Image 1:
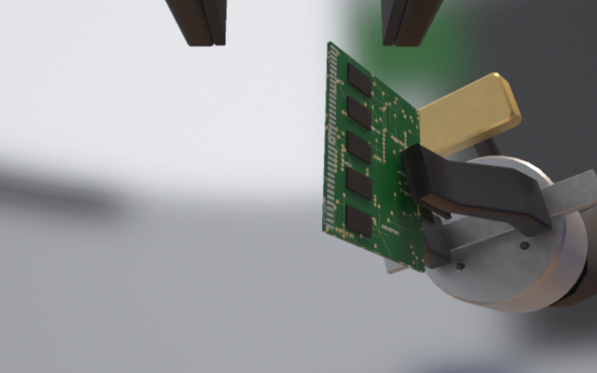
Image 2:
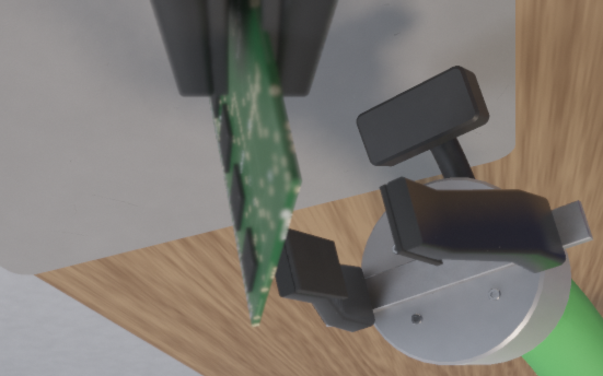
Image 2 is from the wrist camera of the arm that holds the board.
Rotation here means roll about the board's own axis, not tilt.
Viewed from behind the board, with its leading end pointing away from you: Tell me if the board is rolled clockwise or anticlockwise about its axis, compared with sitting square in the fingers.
Anticlockwise
